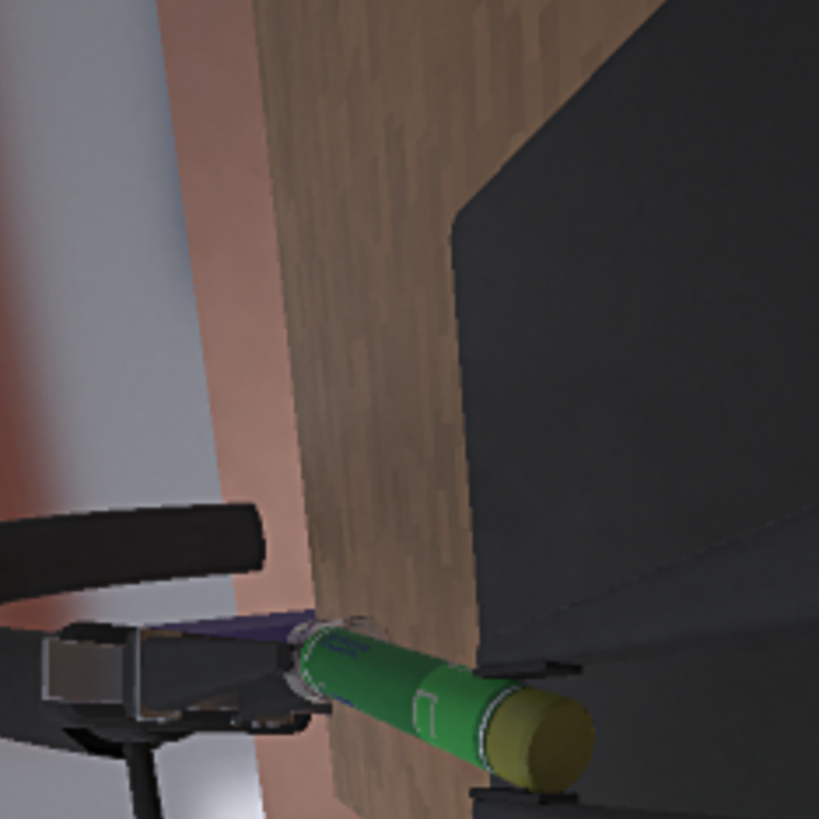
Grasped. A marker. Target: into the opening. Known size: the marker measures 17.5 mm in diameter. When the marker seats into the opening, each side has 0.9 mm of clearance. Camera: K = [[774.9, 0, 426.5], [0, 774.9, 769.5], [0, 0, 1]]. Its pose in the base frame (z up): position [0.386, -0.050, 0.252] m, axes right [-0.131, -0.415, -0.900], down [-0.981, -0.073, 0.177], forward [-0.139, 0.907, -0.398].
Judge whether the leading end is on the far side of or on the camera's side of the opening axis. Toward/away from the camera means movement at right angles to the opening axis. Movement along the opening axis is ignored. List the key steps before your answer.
Leading end at (297, 647), opening at (364, 654)
Gap along the axis ≈ 1.2 mm
Pushed straight in, it lands at (295, 647)
Its miss has a component of 66.5 px towards the camera
Scale that way ≈ 3.01 px/mm
Offset = 66.5 / 3.01 = 22.1 mm
Answer: camera's side
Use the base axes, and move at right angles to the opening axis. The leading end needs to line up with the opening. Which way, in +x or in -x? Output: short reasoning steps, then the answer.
Move down in the image ≈ 5.4 mm, along [-1.00, 0.01, -0.05]
Move away from the camera ≈ 22.1 mm, along [0.05, 0.21, -0.98]
x: 5.4 × -1.0 + 22.1 × 0.05 = -4.3 mm
Answer: -x
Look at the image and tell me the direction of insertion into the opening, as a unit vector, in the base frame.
[0.00, 0.98, 0.21]
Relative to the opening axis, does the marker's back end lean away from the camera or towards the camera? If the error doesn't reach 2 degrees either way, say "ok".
towards
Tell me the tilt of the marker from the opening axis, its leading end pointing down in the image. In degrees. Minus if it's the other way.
-14
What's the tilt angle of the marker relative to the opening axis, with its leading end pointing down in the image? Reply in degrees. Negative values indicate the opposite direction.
-14
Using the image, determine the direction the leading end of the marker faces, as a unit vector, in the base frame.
[0.25, 0.96, 0.14]
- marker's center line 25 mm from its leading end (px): (338, 663)
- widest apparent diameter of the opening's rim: 65 px
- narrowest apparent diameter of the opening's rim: 54 px
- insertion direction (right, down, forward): [-0.59, -0.04, 0.81]
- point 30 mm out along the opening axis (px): (423, 644)
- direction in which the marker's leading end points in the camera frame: [-0.55, -0.29, 0.78]
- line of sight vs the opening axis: 32 degrees
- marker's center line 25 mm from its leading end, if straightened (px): (342, 638)
